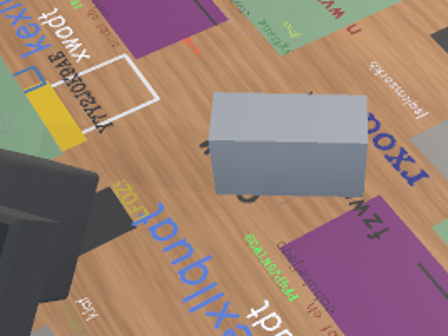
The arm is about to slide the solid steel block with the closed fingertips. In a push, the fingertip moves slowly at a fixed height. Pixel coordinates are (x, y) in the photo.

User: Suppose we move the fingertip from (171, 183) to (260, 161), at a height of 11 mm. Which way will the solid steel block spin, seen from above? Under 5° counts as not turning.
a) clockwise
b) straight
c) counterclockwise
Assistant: b
